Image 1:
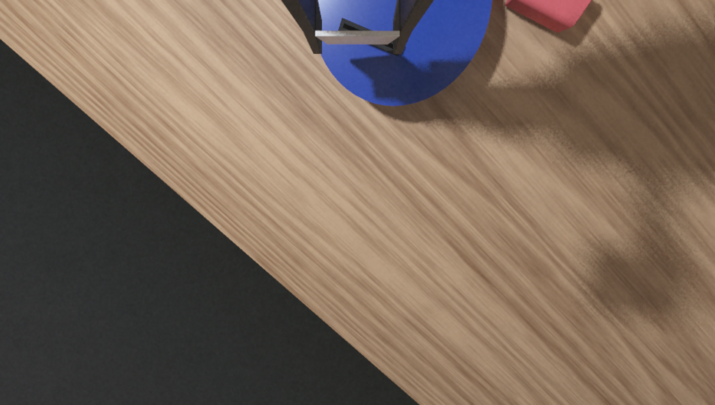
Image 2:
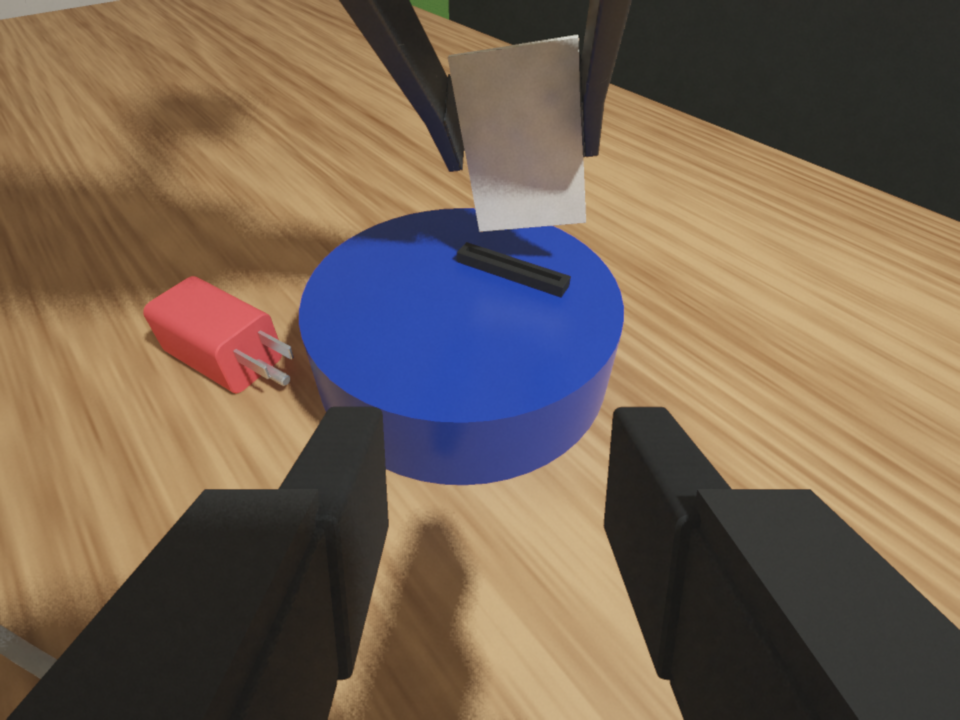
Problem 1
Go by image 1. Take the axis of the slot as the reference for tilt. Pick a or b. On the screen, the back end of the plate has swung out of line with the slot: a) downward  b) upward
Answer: a
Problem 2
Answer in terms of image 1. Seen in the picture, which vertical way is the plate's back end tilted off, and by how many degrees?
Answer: Down, 3°
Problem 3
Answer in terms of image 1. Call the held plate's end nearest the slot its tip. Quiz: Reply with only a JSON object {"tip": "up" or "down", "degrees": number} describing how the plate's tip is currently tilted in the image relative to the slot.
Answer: {"tip": "up", "degrees": 3}
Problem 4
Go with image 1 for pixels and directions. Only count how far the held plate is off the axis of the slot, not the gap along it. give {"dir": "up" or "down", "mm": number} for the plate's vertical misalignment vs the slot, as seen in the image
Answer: {"dir": "down", "mm": 5.3}
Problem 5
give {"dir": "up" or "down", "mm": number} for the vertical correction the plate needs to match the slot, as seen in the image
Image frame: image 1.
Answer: {"dir": "up", "mm": 5.3}
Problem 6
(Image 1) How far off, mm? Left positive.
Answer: 6.5 mm
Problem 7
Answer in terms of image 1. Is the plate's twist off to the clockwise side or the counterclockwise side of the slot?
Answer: counterclockwise
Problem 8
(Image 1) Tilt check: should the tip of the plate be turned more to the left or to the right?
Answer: right
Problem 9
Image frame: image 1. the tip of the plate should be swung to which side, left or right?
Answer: right
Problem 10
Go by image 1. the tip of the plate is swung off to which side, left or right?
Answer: left
